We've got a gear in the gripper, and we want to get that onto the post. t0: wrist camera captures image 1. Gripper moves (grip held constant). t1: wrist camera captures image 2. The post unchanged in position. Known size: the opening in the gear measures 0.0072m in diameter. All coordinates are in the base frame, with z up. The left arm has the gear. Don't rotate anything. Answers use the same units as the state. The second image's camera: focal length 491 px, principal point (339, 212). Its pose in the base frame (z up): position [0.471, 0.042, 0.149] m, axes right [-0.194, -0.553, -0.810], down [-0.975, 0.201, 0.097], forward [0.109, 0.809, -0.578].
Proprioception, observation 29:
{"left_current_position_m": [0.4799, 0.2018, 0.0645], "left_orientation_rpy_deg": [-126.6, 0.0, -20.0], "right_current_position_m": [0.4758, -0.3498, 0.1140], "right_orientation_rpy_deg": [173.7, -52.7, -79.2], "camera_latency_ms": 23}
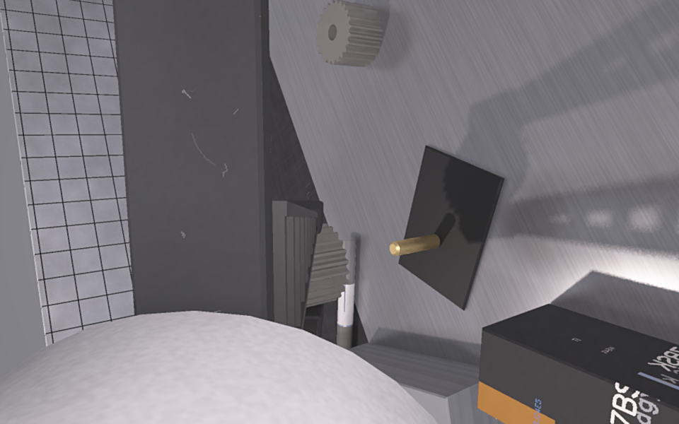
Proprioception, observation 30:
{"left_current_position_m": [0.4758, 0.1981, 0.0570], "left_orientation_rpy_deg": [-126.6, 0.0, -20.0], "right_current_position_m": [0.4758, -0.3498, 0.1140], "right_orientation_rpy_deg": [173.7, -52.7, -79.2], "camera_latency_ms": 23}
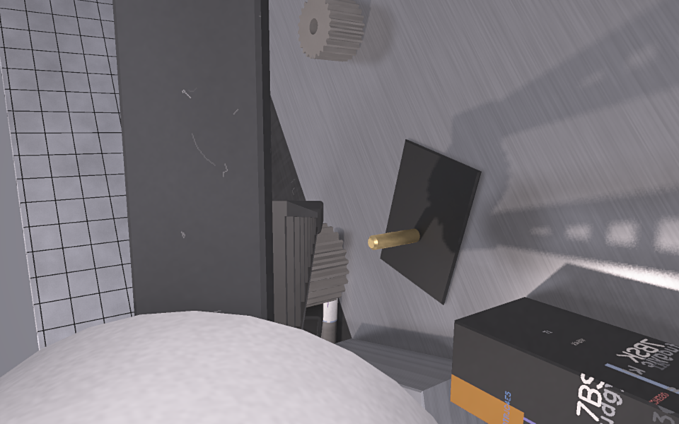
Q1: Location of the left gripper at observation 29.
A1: [0.4799, 0.2018, 0.0645]
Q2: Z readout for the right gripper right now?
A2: 0.1140 m
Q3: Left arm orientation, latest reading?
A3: [-126.6, 0.0, -20.0]
